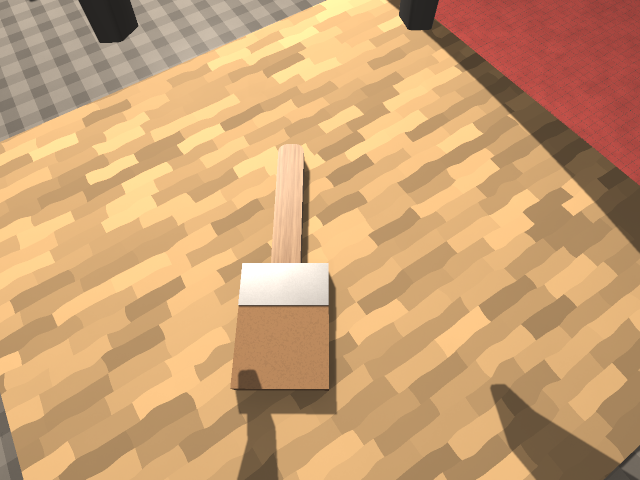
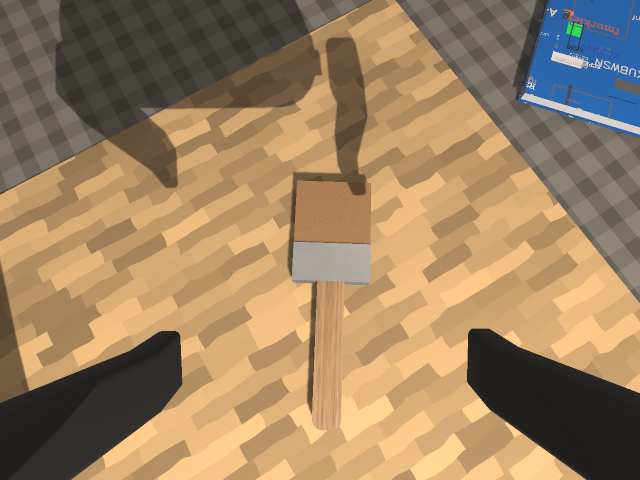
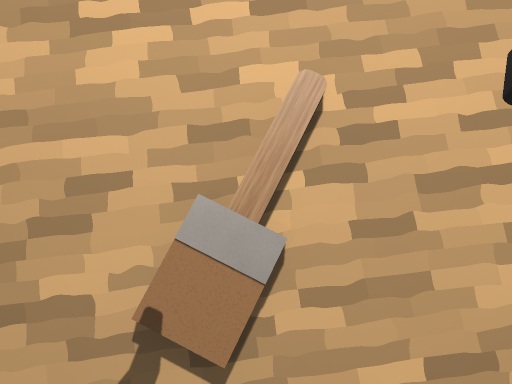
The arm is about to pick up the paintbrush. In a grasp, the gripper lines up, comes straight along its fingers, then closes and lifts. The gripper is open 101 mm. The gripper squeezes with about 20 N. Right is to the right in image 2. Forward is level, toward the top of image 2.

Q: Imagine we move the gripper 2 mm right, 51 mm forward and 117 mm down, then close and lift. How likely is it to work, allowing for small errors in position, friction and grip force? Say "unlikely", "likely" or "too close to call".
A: too close to call
